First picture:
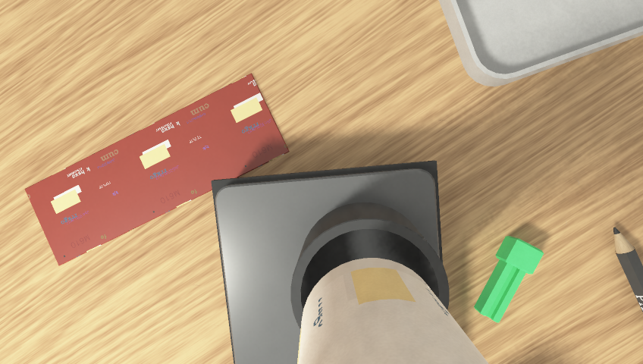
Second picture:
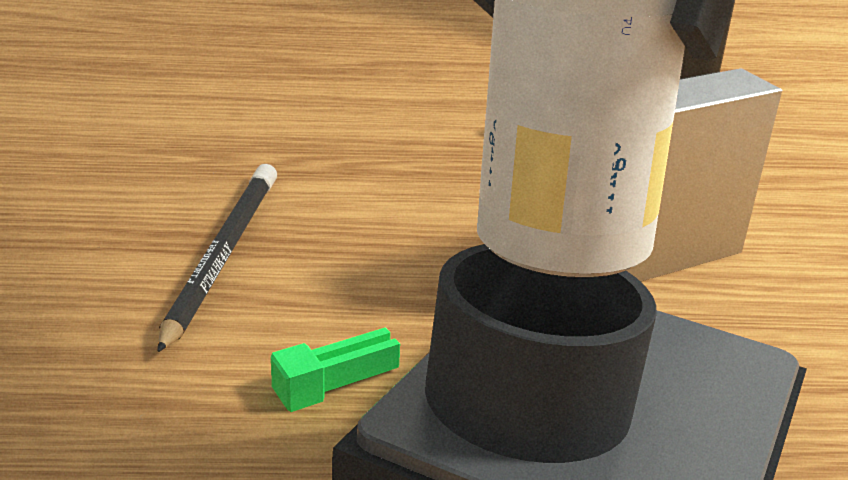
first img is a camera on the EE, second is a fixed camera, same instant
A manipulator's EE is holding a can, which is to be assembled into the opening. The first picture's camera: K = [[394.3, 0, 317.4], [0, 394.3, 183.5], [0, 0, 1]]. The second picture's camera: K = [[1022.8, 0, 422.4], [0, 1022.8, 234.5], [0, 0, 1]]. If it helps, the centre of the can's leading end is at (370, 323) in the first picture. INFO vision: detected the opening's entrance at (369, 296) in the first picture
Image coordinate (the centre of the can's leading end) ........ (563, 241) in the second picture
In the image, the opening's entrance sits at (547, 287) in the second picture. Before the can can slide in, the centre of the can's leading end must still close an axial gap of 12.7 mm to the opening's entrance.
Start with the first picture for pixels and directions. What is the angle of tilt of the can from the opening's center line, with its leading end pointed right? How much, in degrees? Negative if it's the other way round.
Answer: -3.3

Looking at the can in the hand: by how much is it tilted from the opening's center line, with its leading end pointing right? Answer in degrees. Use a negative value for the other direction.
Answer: -3.3
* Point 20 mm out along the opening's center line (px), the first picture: (373, 320)
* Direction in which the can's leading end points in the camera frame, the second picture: [-0.05, 0.91, 0.40]
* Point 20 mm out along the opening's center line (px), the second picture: (559, 221)

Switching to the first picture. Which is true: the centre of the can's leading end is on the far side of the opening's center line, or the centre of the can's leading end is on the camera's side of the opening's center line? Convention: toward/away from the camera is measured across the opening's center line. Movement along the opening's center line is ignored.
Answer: Far side

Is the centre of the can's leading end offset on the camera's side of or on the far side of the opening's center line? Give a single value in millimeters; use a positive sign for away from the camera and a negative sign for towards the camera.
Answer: 4.3
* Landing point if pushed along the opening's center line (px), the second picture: (555, 282)
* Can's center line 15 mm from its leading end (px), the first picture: (376, 344)

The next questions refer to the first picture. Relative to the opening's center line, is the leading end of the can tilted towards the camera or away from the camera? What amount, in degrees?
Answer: 0.5 degrees away
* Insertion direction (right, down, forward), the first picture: [0.06, -0.12, 0.99]
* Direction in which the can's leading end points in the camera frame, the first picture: [0.00, -0.10, 0.99]
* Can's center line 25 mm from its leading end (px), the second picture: (573, 154)
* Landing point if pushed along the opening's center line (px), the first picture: (367, 307)

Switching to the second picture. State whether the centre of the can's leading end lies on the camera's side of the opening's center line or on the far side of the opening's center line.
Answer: Far side
